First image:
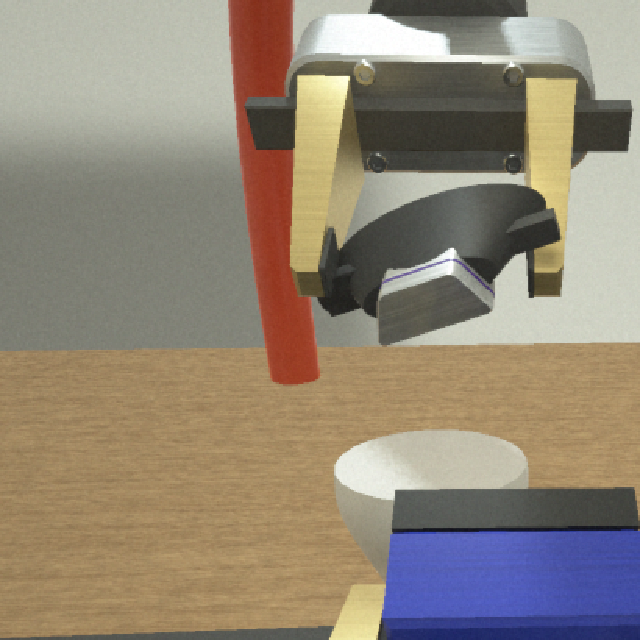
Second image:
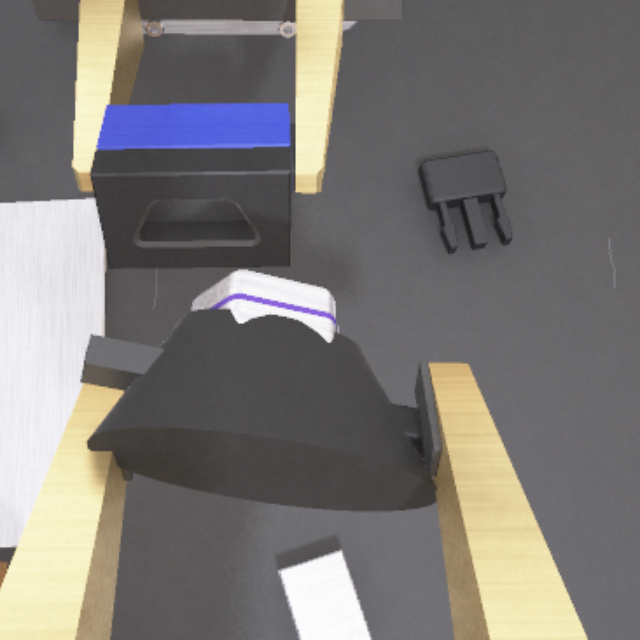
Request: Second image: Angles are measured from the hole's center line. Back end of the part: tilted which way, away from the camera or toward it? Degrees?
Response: Away from the camera, 7°

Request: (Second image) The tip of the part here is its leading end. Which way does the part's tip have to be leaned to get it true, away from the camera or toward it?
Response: Away

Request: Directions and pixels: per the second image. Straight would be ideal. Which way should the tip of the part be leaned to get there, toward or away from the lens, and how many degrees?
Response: Away from the lens, 7°

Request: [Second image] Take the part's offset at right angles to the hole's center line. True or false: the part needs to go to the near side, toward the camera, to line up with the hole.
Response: False

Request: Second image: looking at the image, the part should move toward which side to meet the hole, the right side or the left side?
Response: the left side

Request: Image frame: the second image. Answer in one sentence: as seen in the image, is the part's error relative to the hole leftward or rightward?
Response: Its error is rightward.

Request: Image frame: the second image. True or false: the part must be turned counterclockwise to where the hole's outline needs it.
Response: True

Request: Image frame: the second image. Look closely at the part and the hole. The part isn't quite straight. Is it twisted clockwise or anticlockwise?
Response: clockwise

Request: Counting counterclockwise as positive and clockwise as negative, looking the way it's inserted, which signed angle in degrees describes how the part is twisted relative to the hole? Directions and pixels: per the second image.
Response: -19°
